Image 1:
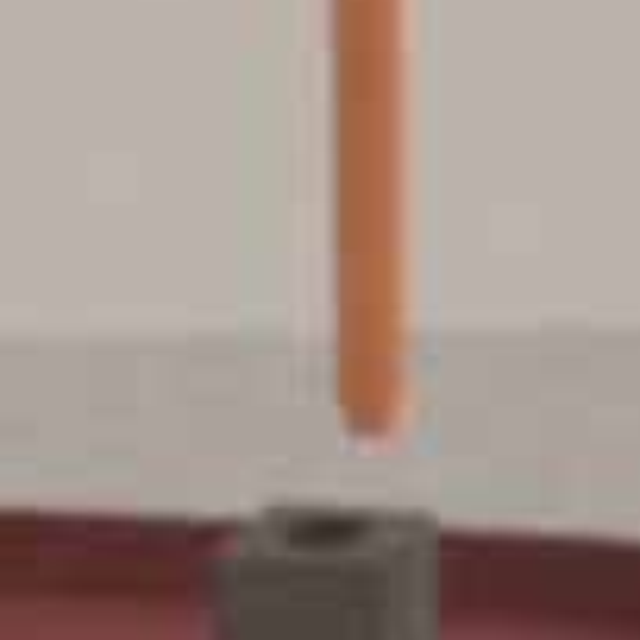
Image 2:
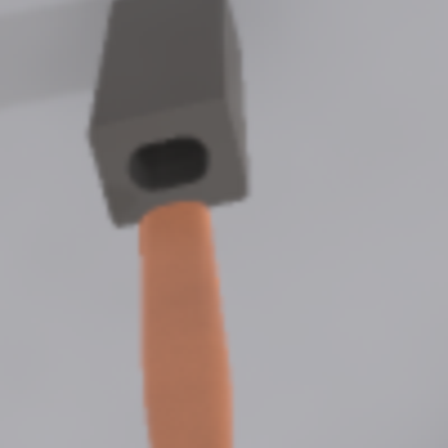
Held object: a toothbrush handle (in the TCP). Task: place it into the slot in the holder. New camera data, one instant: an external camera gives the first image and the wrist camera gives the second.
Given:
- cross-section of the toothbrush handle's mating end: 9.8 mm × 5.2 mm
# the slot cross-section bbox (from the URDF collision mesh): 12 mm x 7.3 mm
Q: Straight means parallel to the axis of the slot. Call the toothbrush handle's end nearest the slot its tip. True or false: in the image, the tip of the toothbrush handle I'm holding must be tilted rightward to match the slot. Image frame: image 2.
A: True
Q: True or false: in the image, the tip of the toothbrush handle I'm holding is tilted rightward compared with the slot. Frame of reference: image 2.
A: False
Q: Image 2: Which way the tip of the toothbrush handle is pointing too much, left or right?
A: It points too much to the left.
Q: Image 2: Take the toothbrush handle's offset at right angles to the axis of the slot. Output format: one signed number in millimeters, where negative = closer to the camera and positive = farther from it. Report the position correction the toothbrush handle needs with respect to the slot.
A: -4
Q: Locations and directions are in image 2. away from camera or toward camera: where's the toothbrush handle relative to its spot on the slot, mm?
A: away from camera, 4 mm
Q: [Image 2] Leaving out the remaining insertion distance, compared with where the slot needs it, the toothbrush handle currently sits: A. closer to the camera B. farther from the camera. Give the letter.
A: B
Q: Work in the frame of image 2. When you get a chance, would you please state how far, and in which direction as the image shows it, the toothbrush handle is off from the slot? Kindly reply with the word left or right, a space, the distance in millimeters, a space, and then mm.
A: right 1 mm
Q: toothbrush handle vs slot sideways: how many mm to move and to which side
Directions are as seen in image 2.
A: 1 mm, left
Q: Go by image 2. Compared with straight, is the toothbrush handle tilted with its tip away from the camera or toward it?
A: It's tilted with its tip away from the camera.
